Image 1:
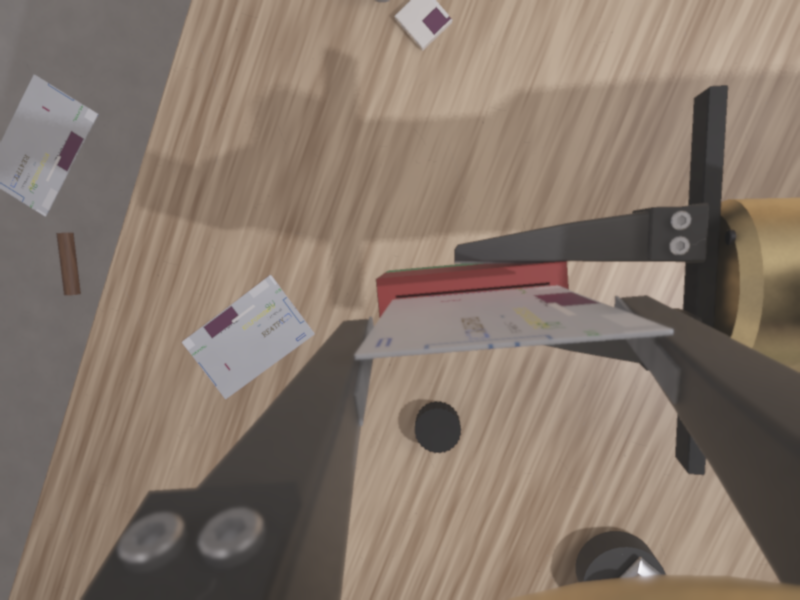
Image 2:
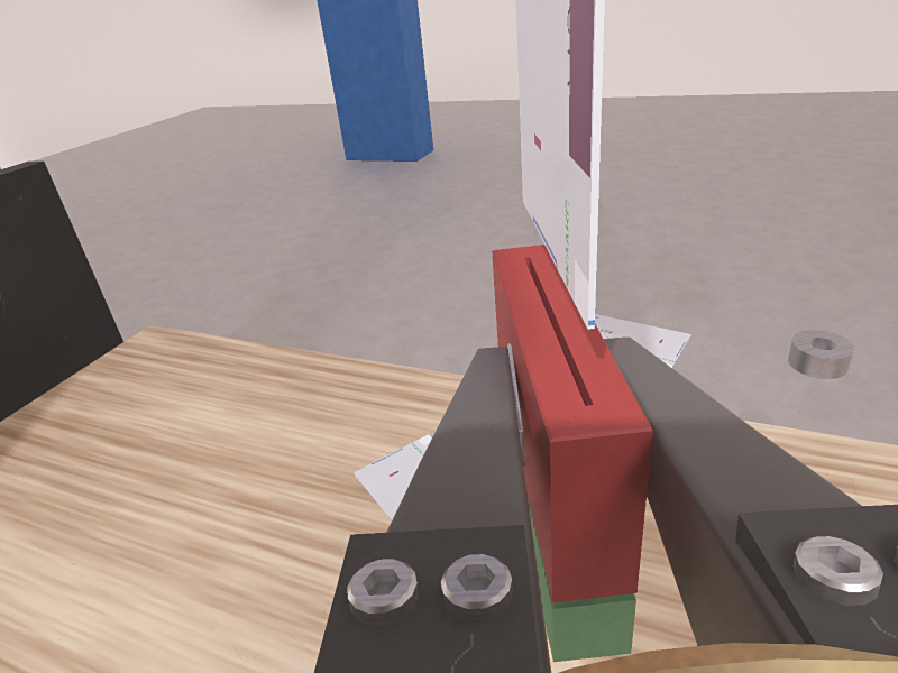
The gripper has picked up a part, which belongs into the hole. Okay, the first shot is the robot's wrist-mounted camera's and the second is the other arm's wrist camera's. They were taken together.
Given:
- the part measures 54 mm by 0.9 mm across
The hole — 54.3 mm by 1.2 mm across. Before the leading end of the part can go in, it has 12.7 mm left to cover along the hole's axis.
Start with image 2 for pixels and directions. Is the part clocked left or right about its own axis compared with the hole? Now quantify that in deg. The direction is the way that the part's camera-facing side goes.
0°

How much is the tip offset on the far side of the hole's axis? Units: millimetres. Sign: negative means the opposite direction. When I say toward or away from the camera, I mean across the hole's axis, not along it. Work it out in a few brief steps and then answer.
Tip at [550, 252], hole at [551, 315]
Gap along the axis ≈ 12.7 mm
Pushed straight in, it lands at [551, 315]
Its miss has a component of 0.0 px farther from the camera
Scale that way ≈ 2.68 px/mm
Offset = 0.0 / 2.68 = 0.0 mm
=> 0.0
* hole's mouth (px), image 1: [471, 290]
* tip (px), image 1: [474, 294]
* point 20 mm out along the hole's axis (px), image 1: [476, 296]
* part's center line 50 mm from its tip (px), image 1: [489, 315]
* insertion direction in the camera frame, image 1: [0.06, -0.11, 0.99]
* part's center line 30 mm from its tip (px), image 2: [548, 64]
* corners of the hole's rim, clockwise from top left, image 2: [524, 259], [530, 258], [591, 400], [583, 401]
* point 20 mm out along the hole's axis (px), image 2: [550, 211]
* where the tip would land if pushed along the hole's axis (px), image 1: [471, 290]

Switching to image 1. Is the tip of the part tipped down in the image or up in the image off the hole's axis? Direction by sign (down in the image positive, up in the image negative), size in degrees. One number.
0
